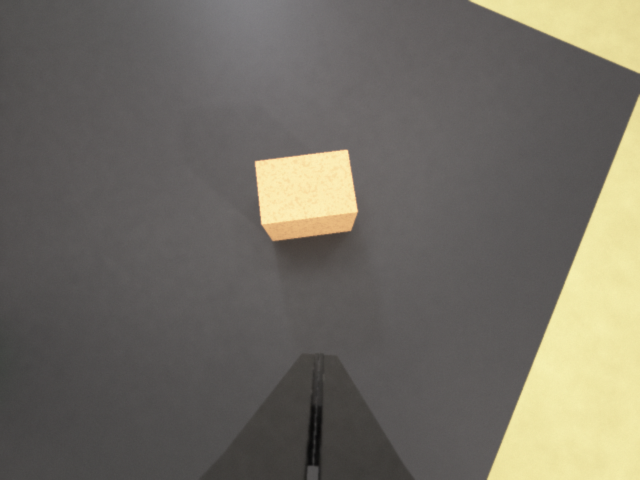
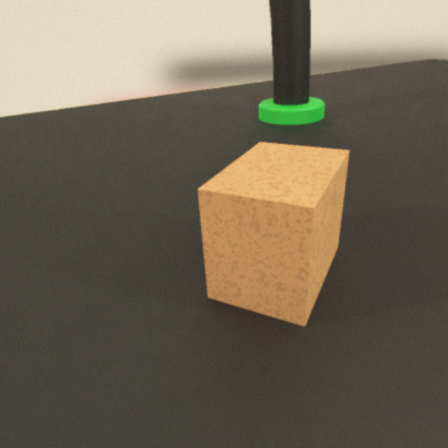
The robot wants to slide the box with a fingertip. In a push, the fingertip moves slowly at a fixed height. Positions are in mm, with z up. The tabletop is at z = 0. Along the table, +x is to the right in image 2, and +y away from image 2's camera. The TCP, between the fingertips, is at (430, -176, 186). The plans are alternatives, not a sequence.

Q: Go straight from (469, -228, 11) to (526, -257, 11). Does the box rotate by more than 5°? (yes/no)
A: yes

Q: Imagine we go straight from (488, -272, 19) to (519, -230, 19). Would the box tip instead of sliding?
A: No.

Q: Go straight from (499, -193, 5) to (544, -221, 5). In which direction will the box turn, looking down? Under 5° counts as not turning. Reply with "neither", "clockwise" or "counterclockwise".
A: clockwise
